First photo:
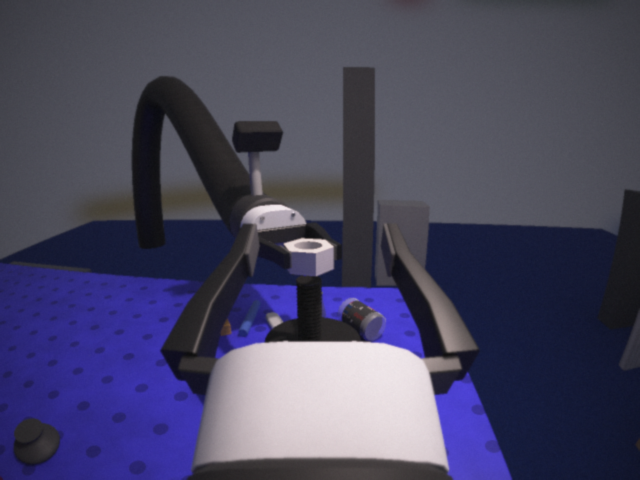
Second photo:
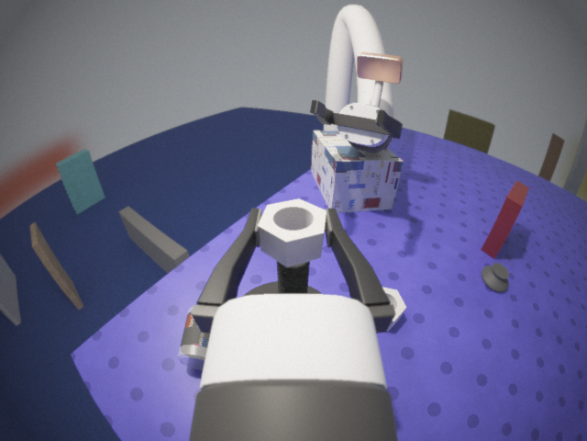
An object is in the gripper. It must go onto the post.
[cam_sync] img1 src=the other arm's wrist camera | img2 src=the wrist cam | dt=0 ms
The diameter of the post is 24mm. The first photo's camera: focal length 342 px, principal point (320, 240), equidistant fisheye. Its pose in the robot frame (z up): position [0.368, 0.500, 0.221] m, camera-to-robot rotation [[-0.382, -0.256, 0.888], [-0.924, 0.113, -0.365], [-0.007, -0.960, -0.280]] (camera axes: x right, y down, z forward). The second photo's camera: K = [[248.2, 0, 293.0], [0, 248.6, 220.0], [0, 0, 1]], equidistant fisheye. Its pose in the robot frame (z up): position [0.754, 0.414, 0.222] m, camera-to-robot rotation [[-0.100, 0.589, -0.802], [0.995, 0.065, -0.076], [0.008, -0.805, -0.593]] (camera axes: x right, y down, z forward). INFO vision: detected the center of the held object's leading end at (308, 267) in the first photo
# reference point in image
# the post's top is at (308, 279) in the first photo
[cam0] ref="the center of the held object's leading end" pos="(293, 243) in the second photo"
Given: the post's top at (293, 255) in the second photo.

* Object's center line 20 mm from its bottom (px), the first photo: (308, 245)
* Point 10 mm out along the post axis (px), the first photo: (308, 268)
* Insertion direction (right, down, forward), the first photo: [0.01, 0.96, 0.28]
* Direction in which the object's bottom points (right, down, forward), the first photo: [0.00, 0.96, 0.28]
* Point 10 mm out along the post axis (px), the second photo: (293, 244)
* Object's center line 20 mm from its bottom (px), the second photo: (293, 218)
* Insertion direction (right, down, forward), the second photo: [-0.01, 0.81, 0.59]
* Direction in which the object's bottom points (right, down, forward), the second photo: [0.00, 0.81, 0.59]
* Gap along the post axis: 11 mm
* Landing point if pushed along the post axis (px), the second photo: (293, 255)
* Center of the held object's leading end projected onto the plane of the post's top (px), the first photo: (308, 279)
